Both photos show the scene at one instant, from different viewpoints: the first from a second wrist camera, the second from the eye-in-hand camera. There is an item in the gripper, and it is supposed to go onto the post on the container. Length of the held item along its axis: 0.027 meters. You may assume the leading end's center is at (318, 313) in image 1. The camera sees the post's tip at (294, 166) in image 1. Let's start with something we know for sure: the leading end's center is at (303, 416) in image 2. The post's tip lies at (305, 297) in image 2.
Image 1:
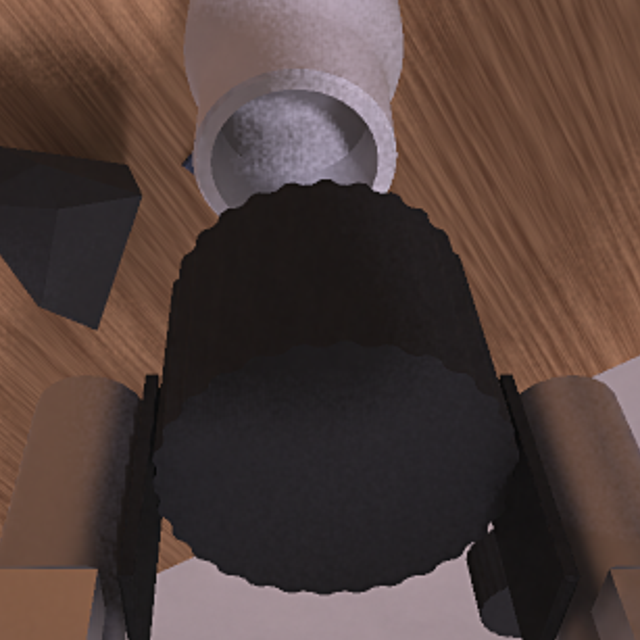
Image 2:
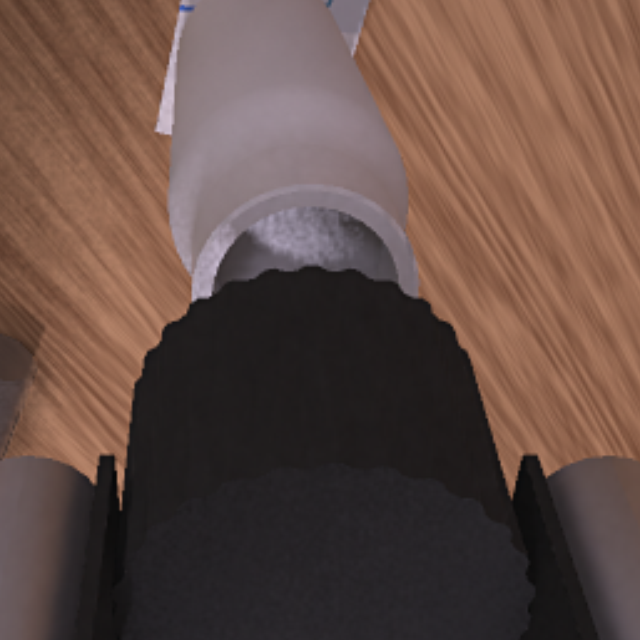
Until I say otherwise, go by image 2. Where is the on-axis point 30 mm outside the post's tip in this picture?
(331, 428)

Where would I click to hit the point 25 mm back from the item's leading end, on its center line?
(319, 604)

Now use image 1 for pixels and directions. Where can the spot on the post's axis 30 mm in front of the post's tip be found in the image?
(295, 318)

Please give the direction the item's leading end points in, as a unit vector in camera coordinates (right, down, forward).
[0.00, -0.67, 0.74]

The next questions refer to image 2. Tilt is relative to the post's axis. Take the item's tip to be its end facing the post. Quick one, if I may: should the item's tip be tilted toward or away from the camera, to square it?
Away

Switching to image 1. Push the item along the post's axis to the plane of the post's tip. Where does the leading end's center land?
(313, 169)

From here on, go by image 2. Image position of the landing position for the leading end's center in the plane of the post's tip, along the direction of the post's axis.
(284, 293)

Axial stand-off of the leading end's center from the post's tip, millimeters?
28.5 mm

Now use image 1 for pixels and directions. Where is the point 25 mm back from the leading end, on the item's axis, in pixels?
(332, 469)

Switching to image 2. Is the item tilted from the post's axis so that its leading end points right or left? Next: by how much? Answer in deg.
Right, 3°

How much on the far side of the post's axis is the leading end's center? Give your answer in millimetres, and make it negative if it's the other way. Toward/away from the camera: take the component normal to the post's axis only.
-1.0

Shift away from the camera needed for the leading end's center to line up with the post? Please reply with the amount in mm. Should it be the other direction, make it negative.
1.0

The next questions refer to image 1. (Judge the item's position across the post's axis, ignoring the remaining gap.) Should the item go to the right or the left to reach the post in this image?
The left

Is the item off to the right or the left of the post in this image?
The right
